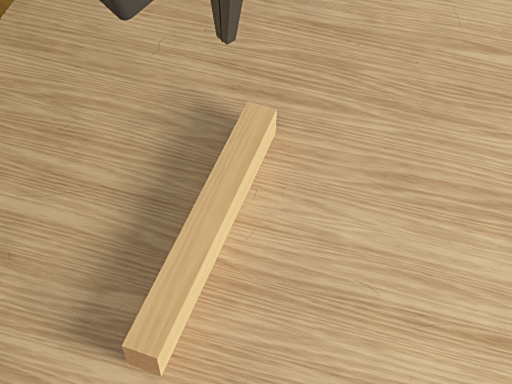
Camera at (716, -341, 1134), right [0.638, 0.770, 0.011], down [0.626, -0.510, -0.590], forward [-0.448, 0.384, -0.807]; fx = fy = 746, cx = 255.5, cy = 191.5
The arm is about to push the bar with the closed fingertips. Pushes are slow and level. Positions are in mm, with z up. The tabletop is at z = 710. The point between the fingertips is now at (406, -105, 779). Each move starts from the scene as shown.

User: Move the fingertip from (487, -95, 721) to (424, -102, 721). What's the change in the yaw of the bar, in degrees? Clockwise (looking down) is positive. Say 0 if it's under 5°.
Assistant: -11

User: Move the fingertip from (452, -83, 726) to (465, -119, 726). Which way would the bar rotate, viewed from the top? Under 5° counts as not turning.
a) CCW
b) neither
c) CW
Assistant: b

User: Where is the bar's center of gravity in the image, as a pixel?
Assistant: (208, 225)

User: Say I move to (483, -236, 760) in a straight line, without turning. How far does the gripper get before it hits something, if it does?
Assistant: All the way

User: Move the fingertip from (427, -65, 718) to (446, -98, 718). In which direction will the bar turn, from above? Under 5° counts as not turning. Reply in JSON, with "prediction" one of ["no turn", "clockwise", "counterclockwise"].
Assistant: {"prediction": "no turn"}

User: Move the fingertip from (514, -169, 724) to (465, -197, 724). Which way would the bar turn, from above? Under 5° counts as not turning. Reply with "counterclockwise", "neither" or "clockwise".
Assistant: counterclockwise

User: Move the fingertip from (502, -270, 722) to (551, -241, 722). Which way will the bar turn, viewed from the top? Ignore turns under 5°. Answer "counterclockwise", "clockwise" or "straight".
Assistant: counterclockwise

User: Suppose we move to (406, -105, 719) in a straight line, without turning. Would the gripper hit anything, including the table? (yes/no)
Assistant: no

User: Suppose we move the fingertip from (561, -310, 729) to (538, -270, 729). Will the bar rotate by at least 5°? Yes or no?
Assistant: No
